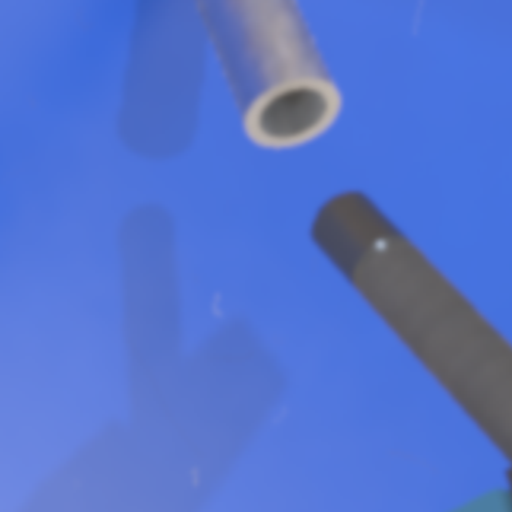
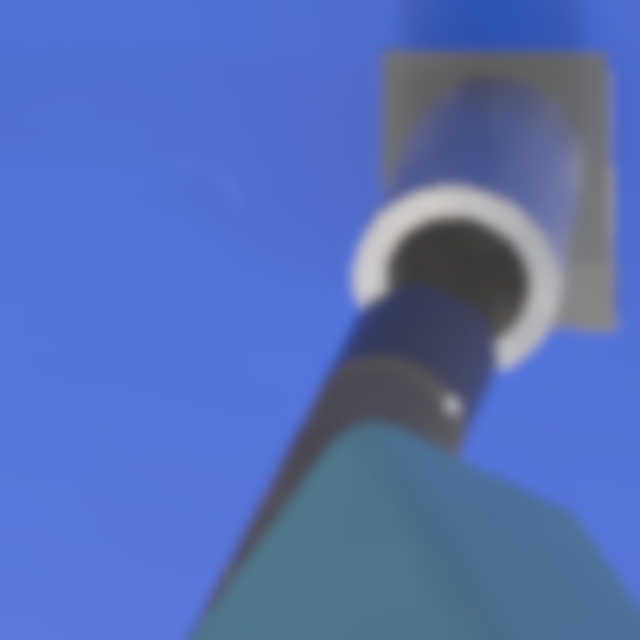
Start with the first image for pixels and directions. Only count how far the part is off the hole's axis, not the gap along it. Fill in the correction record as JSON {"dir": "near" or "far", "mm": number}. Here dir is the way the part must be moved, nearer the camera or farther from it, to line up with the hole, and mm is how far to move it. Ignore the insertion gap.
{"dir": "near", "mm": 1}
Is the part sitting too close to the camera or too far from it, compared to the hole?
Too far
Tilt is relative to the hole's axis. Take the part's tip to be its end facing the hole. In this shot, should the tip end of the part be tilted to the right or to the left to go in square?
It should be tilted to the right.
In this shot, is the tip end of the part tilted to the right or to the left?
It's tilted to the left.
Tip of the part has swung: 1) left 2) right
1
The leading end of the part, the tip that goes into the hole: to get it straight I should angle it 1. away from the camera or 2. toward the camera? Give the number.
2
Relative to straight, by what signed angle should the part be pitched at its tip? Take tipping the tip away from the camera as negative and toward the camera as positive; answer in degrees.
+4.3°
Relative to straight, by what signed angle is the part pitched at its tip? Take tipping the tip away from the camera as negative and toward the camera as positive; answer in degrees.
-4.3°
